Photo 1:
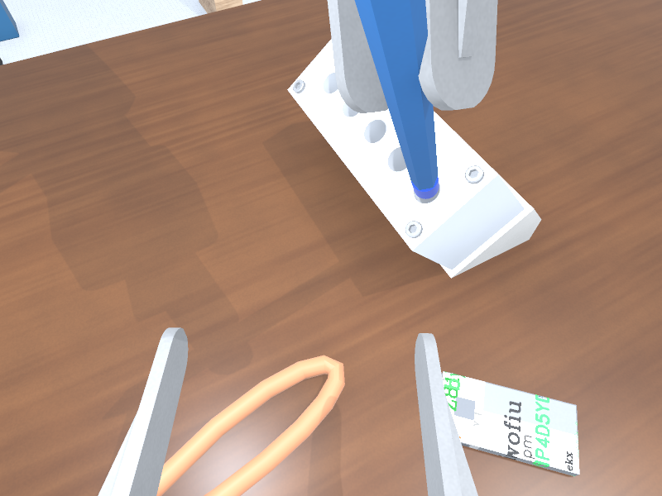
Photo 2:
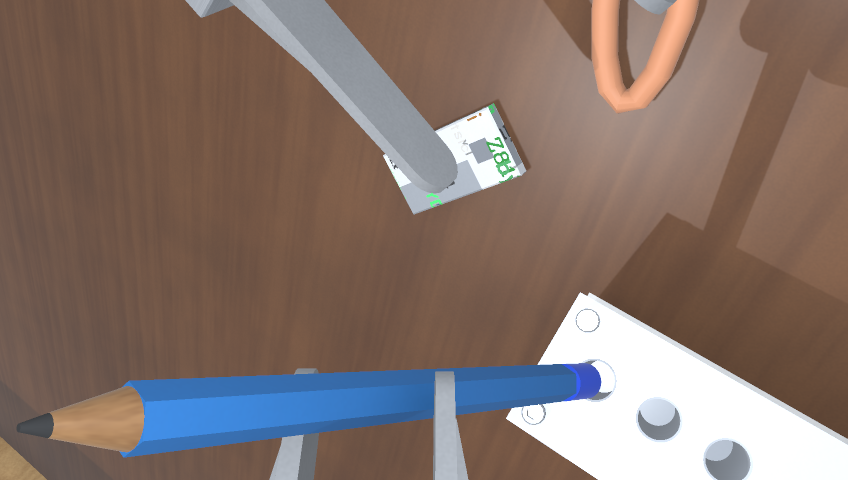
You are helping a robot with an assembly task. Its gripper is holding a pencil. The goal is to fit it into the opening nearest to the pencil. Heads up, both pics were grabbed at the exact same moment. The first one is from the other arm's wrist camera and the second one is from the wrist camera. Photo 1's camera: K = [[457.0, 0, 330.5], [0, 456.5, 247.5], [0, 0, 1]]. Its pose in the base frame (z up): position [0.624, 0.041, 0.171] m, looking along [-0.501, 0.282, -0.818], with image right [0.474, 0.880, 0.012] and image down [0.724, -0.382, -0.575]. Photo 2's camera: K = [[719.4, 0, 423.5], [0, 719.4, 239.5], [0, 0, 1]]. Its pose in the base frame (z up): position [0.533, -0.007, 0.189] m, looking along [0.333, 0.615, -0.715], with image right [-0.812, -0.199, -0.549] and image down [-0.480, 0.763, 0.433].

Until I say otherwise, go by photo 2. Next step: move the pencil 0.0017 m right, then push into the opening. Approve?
No. Swing the pencil's back end 21° right, pivoting on its leading end. Then make that move, and push it straight in.
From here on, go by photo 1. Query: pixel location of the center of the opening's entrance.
(426, 189)
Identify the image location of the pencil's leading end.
(426, 187)
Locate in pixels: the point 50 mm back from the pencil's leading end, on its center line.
(417, 141)
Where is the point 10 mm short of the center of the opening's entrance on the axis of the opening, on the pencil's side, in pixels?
(415, 181)
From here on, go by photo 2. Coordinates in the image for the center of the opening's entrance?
(594, 380)
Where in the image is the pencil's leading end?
(586, 380)
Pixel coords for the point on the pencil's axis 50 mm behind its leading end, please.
(478, 389)
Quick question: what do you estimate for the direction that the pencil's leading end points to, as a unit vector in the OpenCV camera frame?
[0.61, 0.12, 0.78]
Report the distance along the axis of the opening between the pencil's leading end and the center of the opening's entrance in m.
0.0039 m
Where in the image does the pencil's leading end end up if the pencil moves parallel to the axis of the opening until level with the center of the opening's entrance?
(587, 380)
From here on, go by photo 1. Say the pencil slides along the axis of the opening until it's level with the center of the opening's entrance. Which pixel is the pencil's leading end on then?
(430, 190)
